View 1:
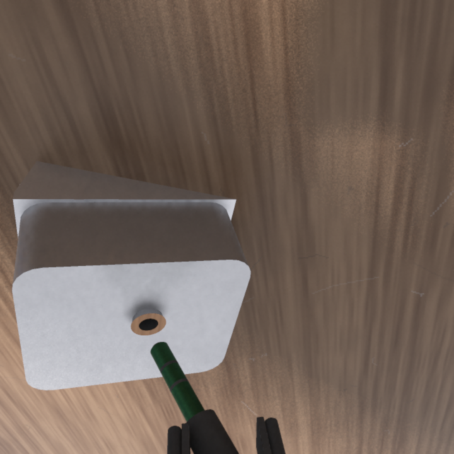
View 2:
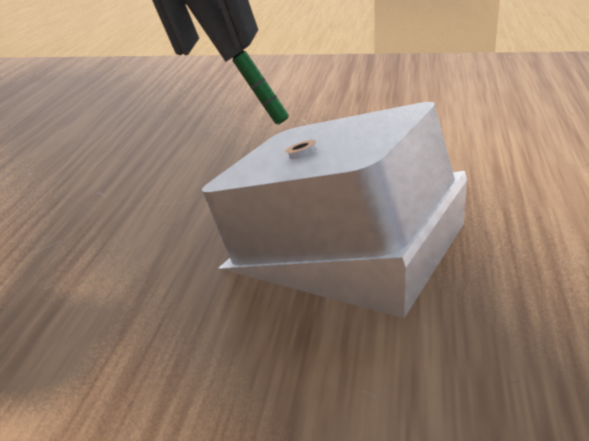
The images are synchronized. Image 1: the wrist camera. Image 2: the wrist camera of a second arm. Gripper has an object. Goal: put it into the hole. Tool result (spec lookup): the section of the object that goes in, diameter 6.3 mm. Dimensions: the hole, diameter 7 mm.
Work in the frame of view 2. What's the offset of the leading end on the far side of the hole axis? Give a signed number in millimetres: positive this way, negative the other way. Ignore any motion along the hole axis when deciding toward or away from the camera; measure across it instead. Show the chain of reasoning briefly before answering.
View 2: leading end at (283, 121), hole at (300, 146)
View 1: leading end at (157, 346), hole at (148, 324)
Let g be the gap along the axis, d the offset away from view 2's camera, and s the offset to the right in view 2
s ≈ -2.9 mm
In view 2 it looks 11.0 mm out along the axis: 0.97 g + 0.24 d = 11.0
In view 1 it looks 1.9 mm across the axis (right is positive): 0.42 d - 0.91 s = 1.9
Solving: g = 11.8 mm, d = -1.8 mm
Final answer: -1.8
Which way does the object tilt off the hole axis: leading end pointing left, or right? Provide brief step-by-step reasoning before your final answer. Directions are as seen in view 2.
Leading end at (283, 121)
30 mm back along its center line: (237, 53)
If it were straight, that would be at (256, 44)
The difference has a component of 20.8 px left
At about 2.73 px/mm, that's 20.8 / 2.73 = 7.6 mm
Its rear end leans asin(7.6 / 30) = 15° that way, so its leading end points right
Final answer: Right
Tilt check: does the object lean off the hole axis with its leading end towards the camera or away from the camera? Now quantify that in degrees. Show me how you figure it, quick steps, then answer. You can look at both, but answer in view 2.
If it were straight, the object would be seen about 79° from end-on
It's seen about 85° from end-on
Its rear end leans 85 - 79 = 6° away from the camera, so its leading end points towards the camera
Final answer: Towards, 6°
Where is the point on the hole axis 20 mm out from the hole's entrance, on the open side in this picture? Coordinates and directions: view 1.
(156, 373)
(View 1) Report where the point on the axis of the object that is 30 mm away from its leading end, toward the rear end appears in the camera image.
(198, 421)
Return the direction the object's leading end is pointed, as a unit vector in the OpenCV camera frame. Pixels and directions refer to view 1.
[-0.50, -0.58, 0.64]
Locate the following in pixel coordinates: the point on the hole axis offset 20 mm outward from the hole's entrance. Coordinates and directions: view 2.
(283, 97)
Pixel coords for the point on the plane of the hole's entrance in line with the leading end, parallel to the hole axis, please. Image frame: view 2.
(293, 150)
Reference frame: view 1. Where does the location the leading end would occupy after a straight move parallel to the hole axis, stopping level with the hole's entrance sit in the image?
(153, 318)
